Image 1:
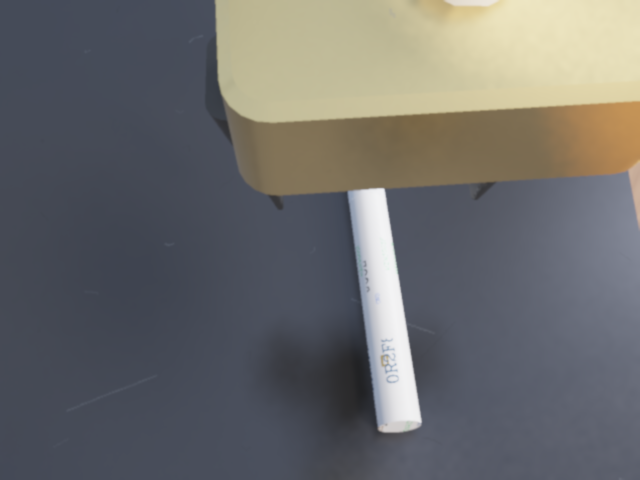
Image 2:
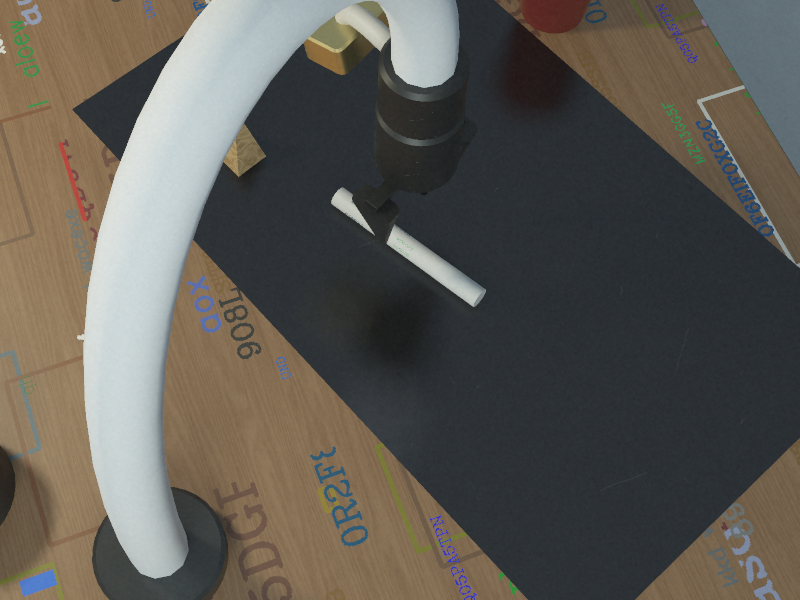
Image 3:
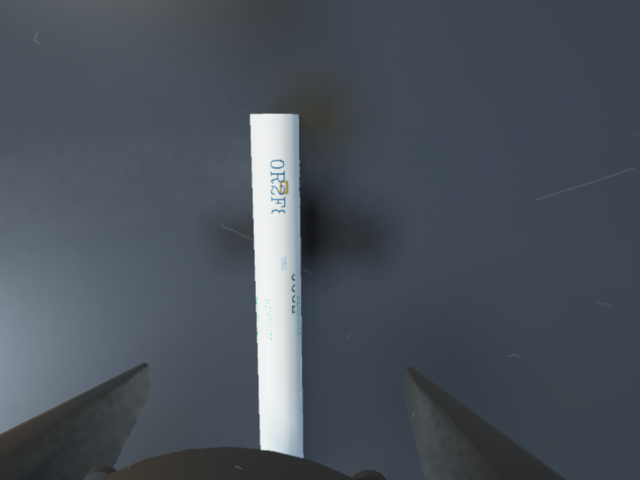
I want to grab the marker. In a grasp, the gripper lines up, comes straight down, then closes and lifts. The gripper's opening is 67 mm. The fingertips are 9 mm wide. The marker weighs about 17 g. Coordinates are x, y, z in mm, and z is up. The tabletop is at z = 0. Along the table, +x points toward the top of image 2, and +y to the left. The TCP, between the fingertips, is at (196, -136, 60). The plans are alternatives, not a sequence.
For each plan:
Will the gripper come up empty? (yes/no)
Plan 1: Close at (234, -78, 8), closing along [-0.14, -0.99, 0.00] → yes
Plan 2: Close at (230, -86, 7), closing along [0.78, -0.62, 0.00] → no
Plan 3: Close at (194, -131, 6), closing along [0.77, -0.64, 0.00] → no
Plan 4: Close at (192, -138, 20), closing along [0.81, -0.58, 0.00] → yes
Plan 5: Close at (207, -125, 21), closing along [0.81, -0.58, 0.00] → yes
